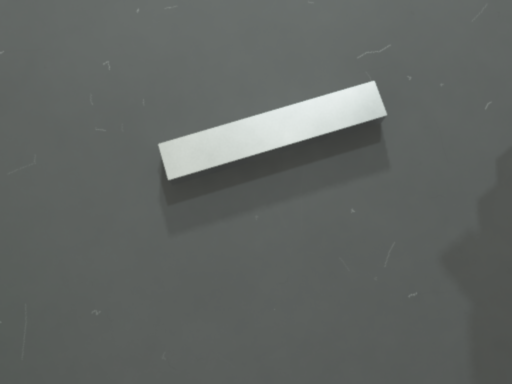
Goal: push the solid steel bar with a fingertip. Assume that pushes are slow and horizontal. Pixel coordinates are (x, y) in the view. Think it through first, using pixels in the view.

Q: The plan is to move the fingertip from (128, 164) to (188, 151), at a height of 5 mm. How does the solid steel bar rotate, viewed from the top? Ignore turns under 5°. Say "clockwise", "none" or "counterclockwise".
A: Center of mass: (272, 133)
The line of the push goes through the center of mass.
That leaves almost no lever to turn it.
Answer: none
